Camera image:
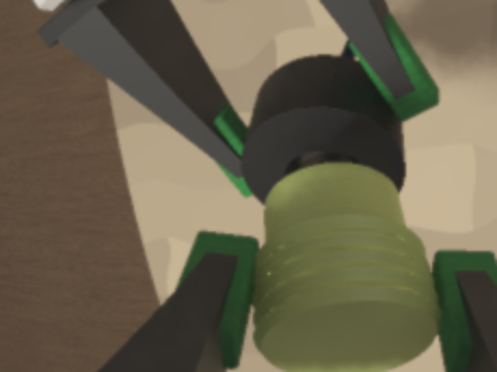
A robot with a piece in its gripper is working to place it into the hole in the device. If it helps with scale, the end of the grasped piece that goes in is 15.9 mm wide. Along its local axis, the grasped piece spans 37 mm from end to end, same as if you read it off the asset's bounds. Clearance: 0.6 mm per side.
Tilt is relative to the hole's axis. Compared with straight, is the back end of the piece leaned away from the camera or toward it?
Away from the camera
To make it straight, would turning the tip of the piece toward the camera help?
No
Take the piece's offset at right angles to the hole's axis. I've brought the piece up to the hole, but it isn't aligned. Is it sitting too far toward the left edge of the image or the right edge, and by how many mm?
The right edge, 1.8 mm
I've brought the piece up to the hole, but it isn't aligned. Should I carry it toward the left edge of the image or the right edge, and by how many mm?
The left edge, 1.8 mm
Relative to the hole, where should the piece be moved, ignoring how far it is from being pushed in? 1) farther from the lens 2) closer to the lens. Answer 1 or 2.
1
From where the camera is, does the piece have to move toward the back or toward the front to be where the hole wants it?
back
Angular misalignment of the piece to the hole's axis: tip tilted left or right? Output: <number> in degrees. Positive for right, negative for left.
-8
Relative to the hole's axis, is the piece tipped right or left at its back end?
Right
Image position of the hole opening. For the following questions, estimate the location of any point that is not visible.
(320, 178)
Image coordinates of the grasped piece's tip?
(328, 179)
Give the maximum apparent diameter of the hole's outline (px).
72
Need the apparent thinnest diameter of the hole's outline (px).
51
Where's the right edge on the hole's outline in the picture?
(356, 181)
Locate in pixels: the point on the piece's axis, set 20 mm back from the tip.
(338, 261)
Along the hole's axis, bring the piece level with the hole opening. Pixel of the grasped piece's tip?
(332, 129)
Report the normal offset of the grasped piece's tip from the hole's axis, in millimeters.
15.4
